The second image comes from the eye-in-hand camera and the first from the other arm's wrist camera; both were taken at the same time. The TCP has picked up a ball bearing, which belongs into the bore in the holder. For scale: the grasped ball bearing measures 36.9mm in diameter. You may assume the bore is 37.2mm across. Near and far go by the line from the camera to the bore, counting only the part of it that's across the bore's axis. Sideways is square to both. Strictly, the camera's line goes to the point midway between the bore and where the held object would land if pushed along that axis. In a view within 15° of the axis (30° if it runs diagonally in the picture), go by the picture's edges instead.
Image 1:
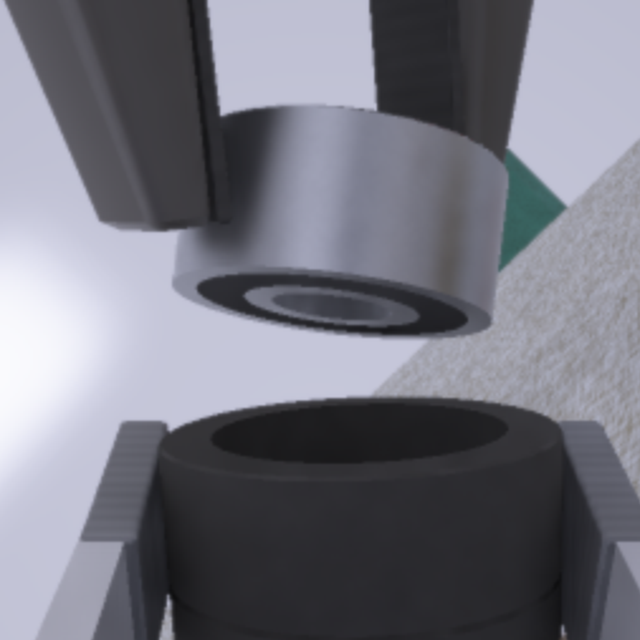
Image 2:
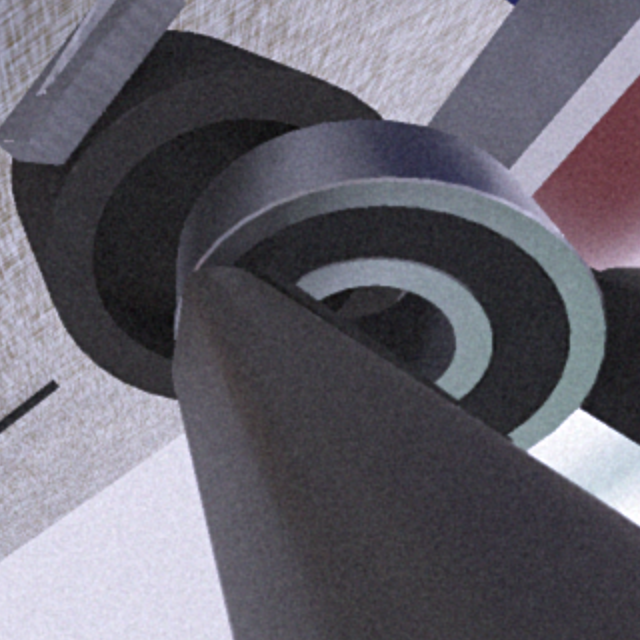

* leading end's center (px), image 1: (331, 307)
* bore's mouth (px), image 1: (358, 429)
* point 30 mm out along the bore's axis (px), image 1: (349, 183)
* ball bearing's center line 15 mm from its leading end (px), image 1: (347, 180)
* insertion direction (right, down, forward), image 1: [0.04, 0.97, 0.23]
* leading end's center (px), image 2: (346, 267)
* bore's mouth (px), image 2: (229, 249)
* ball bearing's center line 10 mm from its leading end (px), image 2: (360, 311)
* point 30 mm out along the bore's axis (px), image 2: (336, 357)
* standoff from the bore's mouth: 16.1 mm
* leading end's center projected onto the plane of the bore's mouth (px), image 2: (286, 220)
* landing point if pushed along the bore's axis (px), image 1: (337, 443)

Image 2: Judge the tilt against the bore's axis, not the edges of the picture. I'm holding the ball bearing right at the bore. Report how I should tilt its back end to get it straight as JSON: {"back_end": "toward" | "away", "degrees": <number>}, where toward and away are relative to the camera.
{"back_end": "away", "degrees": 8.8}

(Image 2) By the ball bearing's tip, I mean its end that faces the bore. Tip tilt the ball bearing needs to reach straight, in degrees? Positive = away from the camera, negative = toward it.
-8.8°

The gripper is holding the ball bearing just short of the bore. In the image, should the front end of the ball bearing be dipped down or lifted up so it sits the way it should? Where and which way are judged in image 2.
down

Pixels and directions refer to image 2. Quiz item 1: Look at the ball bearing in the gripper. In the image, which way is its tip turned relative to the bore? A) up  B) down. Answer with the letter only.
A

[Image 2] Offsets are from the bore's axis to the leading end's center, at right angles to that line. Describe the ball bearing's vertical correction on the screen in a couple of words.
Move it down

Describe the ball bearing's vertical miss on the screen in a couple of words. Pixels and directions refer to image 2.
Too far up

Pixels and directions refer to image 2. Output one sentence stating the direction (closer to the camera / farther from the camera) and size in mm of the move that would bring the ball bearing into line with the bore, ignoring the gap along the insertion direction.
Move it 2.4 mm closer to the camera.

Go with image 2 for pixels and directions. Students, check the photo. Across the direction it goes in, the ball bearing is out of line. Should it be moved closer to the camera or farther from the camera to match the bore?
Closer
